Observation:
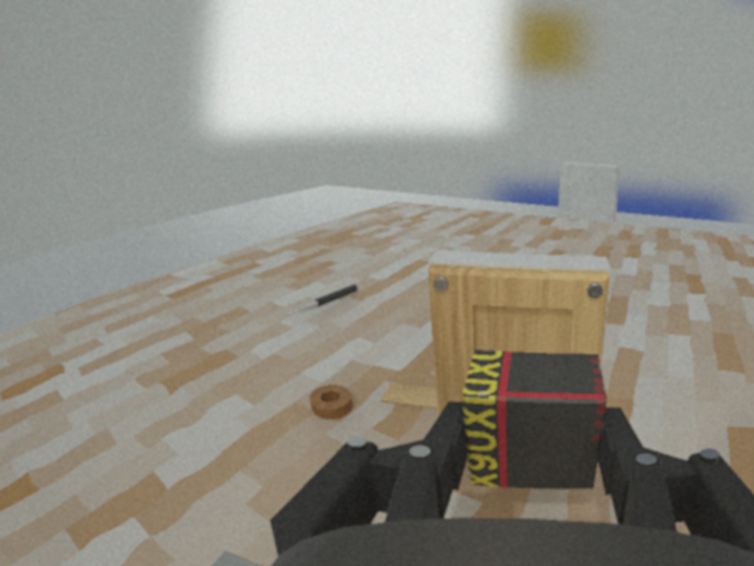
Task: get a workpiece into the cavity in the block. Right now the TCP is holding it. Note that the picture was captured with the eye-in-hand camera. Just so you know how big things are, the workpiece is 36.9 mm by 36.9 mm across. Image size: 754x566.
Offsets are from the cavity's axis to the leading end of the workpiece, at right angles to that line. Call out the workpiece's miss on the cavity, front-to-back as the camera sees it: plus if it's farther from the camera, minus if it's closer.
-4.3 mm
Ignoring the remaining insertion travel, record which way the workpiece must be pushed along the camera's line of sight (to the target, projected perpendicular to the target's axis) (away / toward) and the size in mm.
Away, 4.3 mm
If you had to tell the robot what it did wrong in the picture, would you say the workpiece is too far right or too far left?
I'd say it's too far right.
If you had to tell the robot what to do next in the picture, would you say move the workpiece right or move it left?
I'd say move it left.
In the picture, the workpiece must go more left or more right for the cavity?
More left
